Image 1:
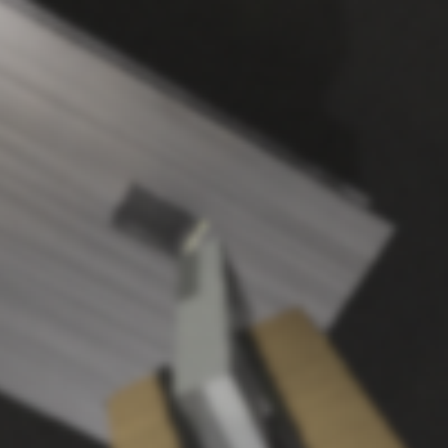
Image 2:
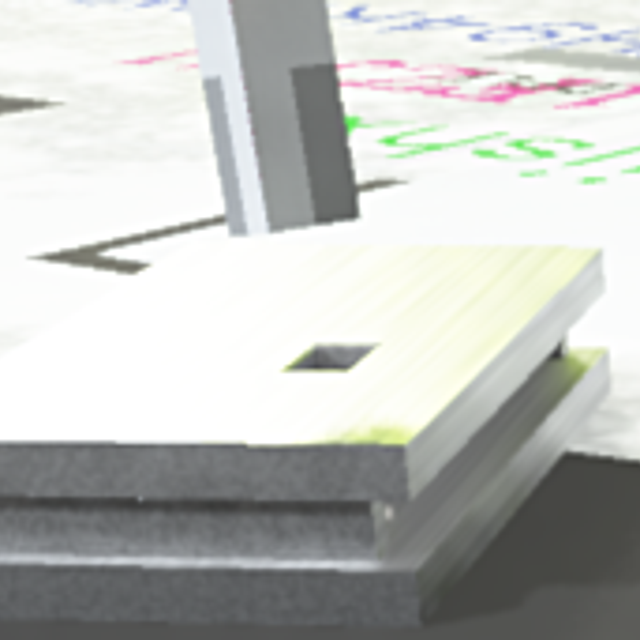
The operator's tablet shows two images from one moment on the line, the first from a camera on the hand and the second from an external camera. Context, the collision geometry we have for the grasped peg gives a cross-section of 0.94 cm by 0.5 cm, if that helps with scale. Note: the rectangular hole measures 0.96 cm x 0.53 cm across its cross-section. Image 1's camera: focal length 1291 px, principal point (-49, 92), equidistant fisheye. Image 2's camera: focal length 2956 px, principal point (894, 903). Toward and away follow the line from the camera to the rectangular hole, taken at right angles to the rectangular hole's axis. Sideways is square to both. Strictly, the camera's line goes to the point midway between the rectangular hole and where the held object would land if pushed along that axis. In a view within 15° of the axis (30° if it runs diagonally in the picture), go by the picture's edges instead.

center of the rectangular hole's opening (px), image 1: (157, 222)
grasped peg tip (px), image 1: (215, 282)
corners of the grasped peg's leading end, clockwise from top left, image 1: (176, 255), (219, 237), (252, 309), (210, 326)
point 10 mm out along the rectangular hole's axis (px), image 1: (171, 254)
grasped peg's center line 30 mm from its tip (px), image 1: (222, 427)
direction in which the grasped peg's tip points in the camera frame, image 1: [0.16, -0.29, 0.94]
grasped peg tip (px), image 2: (296, 229)
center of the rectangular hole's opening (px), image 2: (330, 357)
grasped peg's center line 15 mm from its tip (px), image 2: (262, 30)
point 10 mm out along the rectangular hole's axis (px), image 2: (319, 234)
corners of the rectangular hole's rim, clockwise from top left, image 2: (281, 371), (316, 343), (378, 344), (345, 372)
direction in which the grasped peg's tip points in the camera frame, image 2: [0.12, 0.95, 0.28]
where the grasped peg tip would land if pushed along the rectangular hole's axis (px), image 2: (310, 374)
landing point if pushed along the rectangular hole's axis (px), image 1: (196, 244)
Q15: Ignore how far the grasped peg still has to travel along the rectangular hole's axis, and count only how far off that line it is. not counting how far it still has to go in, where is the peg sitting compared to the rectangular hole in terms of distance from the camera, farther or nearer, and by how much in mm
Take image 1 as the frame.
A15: farther, 5 mm
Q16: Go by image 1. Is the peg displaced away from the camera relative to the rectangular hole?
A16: Yes
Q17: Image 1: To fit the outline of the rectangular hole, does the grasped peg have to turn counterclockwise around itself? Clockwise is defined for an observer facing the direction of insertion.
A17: yes
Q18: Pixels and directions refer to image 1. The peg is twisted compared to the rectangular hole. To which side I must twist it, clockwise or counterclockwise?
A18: Counterclockwise
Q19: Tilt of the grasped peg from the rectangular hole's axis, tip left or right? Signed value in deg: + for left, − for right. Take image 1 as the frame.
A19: -9
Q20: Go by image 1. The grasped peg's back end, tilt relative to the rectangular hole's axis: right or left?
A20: left
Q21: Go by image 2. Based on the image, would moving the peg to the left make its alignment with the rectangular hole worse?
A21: Yes
